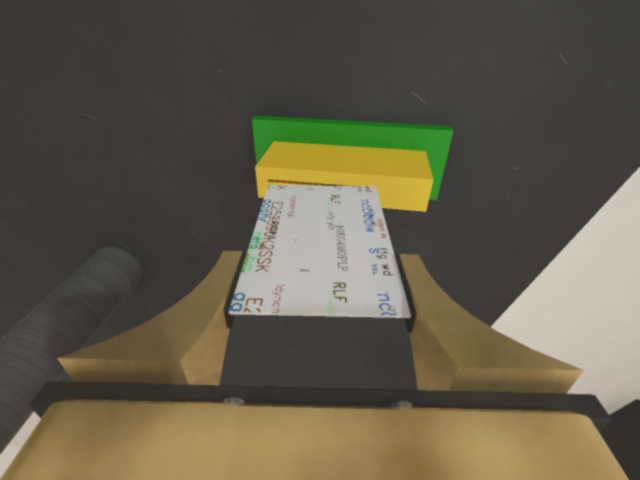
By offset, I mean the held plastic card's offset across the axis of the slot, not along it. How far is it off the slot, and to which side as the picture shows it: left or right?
3.5 mm to the right
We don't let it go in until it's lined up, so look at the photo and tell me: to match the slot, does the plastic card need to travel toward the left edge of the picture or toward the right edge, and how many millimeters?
Toward the left edge, 3.5 mm
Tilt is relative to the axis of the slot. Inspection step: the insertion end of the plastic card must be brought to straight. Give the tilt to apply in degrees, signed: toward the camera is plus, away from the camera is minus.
3°
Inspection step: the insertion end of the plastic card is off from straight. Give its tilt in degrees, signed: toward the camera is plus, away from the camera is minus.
-3°
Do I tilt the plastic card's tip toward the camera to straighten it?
Yes.
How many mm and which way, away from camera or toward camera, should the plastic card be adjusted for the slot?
8.1 mm away from the camera.
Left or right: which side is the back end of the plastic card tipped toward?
Right
